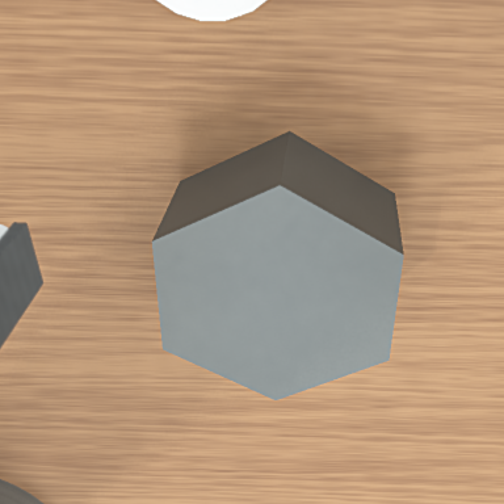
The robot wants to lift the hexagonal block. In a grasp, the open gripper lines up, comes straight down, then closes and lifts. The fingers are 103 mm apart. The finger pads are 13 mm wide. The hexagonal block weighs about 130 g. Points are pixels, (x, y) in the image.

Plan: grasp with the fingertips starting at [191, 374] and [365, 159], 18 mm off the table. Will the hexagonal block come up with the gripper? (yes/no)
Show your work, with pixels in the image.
Way in: clear.
The fingers overlap it by 16 mm from their tips.
Width at the pads: 69 mm
Once gripped, the pads press on it head-on.
Weight: about 130 g
Center of mass: [282, 269], 2 mm horizontally from the middle of where it's gripped
The pads can hold that.
Answer: yes
